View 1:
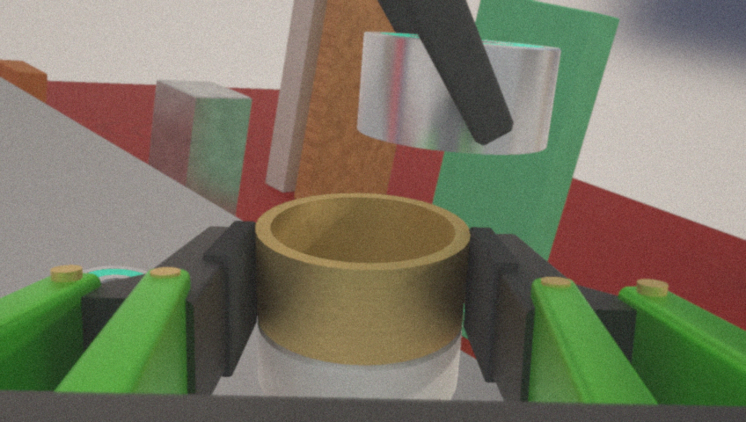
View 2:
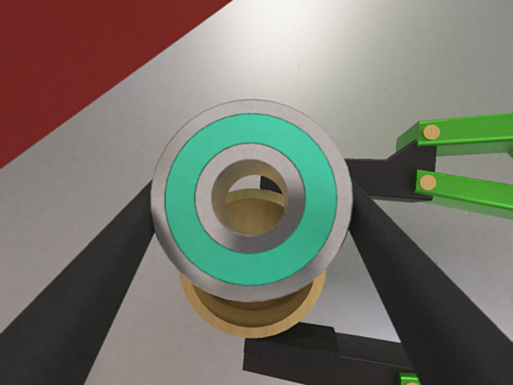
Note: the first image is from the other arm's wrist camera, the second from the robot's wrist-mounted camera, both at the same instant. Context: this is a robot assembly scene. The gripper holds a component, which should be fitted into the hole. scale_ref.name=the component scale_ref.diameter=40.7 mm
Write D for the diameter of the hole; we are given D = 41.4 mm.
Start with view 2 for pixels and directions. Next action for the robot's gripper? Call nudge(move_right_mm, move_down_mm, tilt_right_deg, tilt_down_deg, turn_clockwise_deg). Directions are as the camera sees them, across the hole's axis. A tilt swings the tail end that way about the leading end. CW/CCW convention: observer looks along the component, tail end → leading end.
nudge(-0.6, 18.3, 3, 3, 0)
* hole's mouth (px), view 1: [363, 226]
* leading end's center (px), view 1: [450, 135]
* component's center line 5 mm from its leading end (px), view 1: [453, 112]
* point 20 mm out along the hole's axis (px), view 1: [366, 139]
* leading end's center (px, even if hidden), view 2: [254, 204]
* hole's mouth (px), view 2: [252, 262]
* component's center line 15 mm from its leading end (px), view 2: [251, 199]
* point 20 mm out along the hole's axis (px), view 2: [252, 274]
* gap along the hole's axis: 21.2 mm
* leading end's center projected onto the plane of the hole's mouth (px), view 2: [254, 205]
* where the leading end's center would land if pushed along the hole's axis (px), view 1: [443, 227]
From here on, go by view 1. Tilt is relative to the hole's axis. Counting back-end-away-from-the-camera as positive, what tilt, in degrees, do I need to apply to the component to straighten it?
-4 degrees
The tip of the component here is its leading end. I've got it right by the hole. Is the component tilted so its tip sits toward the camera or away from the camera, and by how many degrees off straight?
Tip toward the camera, 4°
